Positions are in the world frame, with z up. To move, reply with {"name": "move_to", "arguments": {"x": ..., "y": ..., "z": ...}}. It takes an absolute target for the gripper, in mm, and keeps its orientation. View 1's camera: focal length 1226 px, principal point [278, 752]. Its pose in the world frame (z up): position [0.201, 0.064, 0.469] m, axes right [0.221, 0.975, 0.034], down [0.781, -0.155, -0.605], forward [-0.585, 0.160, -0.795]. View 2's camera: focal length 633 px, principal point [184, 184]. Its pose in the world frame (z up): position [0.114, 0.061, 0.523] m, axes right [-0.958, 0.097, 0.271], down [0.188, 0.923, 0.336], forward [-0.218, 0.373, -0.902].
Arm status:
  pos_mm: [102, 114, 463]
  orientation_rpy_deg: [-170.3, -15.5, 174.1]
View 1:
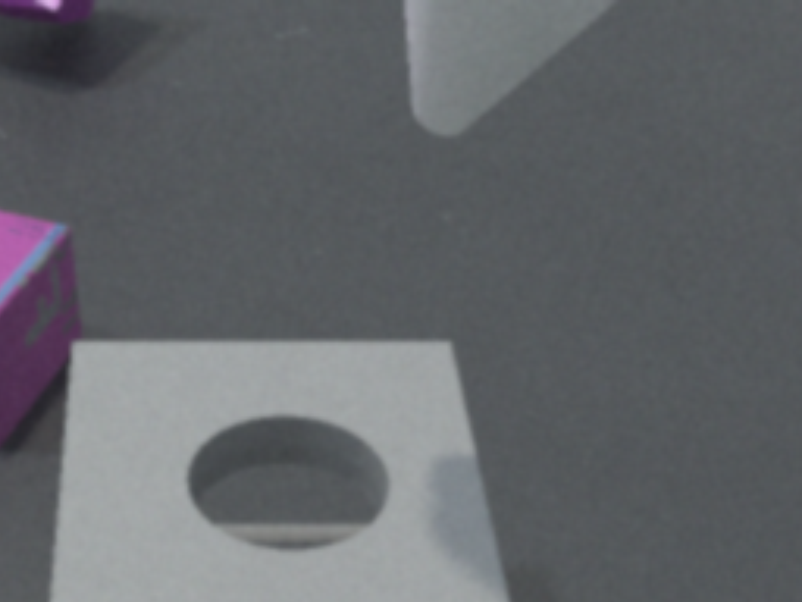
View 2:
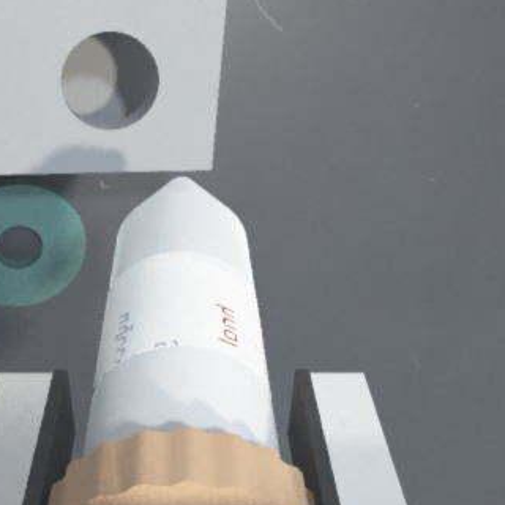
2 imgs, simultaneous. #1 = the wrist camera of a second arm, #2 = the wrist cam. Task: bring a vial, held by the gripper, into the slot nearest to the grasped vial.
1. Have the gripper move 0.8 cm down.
{"name": "move_to", "arguments": {"x": 102, "y": 114, "z": 455}}
